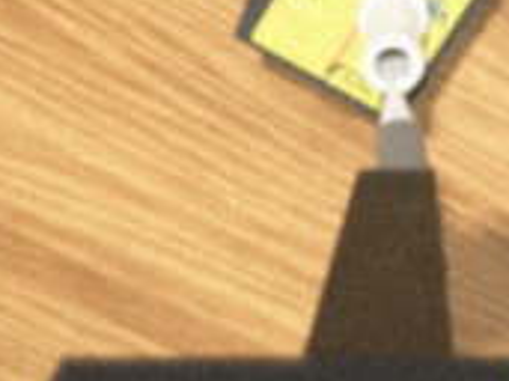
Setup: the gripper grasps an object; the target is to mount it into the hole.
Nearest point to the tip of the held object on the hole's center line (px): (392, 77)
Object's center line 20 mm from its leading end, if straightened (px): (392, 121)
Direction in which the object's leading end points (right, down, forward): [-0.09, -0.35, 0.93]
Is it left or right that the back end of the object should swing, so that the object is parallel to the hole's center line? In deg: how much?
3 degrees left
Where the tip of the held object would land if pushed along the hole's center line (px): (392, 70)
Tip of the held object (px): (392, 84)
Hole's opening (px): (392, 64)
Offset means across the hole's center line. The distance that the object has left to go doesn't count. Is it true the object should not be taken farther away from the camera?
Yes
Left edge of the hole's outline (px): (372, 64)
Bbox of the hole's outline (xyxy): [372, 45, 412, 82]
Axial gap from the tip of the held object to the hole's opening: 8.5 mm
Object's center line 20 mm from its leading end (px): (396, 118)
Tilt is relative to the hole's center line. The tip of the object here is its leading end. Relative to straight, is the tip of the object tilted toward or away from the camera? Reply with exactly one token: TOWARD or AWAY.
AWAY
